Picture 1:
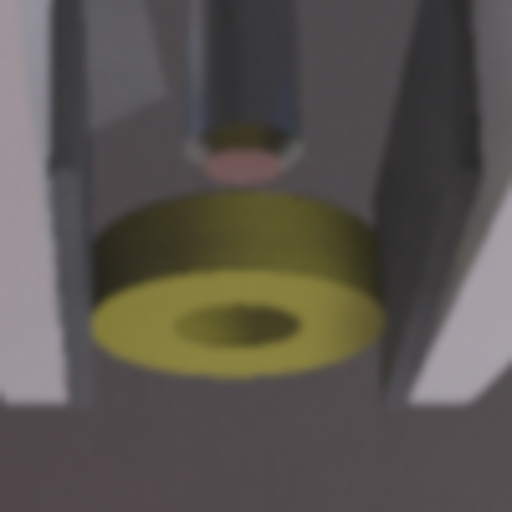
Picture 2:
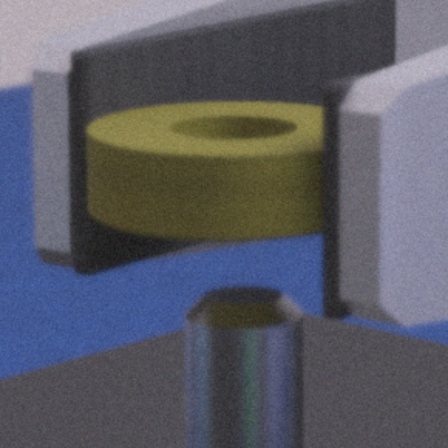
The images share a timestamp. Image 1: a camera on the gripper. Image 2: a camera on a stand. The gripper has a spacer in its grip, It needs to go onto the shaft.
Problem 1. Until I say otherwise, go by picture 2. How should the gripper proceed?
Shift the spacer 1 mm right. Then slide it straight on.
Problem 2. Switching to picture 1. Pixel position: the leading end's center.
(236, 247)
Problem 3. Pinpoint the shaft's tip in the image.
(243, 166)
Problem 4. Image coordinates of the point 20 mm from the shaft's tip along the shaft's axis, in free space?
(248, 422)
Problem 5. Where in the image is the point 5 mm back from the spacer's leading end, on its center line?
(237, 311)
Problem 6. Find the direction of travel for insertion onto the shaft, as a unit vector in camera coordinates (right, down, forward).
[0.00, -0.93, 0.38]
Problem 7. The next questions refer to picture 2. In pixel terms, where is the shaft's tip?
(243, 294)
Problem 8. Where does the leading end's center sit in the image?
(234, 210)
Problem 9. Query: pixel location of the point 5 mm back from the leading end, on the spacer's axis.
(233, 143)
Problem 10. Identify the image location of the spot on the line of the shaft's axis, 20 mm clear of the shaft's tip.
(242, 28)
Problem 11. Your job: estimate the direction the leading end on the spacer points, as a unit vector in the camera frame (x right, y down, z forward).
[-0.02, 0.98, 0.18]
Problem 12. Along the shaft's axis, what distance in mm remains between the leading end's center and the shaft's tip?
6 mm
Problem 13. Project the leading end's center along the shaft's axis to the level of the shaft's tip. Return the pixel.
(234, 294)
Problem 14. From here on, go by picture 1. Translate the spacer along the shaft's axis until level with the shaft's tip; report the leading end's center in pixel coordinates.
(234, 168)
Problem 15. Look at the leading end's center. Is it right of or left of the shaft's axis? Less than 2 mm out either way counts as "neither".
neither
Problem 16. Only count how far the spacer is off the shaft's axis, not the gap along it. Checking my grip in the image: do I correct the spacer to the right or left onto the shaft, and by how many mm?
Right, 1 mm
